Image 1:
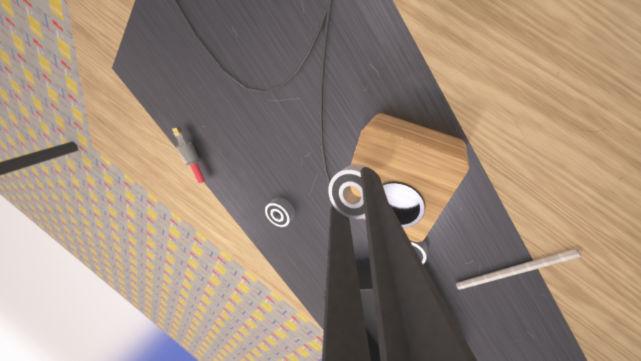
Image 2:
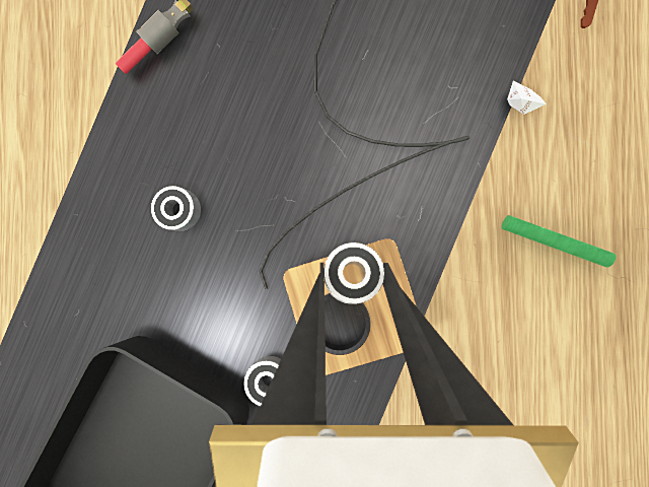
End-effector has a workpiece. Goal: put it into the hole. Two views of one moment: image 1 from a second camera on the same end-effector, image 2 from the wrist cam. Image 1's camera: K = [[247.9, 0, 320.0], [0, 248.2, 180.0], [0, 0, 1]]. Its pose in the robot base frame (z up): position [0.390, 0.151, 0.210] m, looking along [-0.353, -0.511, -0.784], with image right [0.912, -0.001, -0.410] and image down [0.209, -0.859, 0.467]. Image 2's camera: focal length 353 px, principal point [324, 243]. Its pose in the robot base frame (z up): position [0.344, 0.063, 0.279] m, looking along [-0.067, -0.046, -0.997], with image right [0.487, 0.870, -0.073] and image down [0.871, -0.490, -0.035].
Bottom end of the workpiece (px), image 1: [359, 188]
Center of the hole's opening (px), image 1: [396, 206]
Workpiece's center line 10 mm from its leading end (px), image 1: [353, 193]
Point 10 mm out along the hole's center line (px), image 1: [393, 214]
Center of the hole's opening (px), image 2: [339, 323]
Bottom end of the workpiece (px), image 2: [352, 275]
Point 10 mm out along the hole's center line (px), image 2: [338, 326]
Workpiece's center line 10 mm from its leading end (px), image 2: [353, 273]
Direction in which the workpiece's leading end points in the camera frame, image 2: [-0.01, 0.19, 0.98]
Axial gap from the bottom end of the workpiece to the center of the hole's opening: 23 mm
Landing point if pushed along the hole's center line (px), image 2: [351, 273]
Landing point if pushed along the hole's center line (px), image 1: [367, 173]
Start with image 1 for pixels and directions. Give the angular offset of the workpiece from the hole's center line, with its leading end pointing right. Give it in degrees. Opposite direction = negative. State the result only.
7
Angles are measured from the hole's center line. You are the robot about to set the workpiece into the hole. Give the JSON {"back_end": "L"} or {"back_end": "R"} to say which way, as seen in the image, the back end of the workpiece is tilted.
{"back_end": "L"}
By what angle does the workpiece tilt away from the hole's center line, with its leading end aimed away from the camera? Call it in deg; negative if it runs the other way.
7
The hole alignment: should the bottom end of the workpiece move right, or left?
Right
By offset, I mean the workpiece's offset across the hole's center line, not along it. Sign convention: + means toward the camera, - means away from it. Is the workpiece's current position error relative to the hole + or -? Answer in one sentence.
The error is +.
